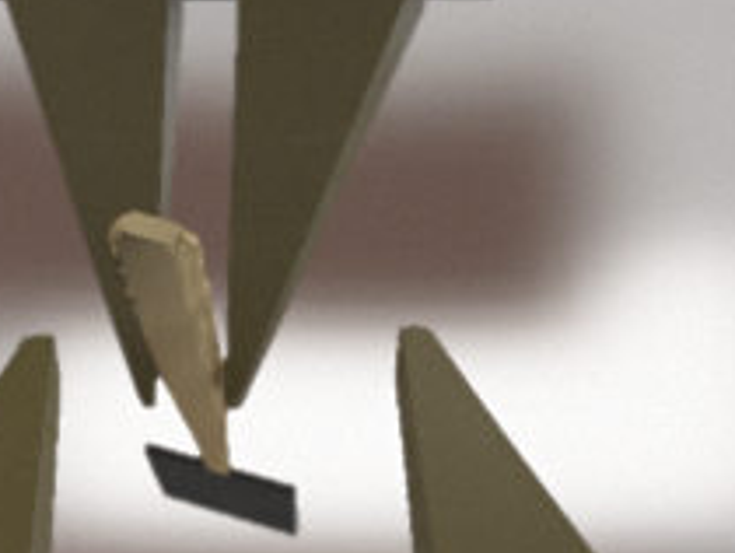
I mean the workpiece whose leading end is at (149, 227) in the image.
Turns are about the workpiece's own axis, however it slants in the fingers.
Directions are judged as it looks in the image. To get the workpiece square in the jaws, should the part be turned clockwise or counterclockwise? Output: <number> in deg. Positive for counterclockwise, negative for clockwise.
16
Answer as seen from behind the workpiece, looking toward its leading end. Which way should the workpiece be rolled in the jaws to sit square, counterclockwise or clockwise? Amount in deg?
Clockwise, 16°
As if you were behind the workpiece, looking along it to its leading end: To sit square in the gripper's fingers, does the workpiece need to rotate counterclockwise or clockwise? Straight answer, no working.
Clockwise
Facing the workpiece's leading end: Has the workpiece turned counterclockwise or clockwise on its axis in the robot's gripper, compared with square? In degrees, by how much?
Clockwise, 16°
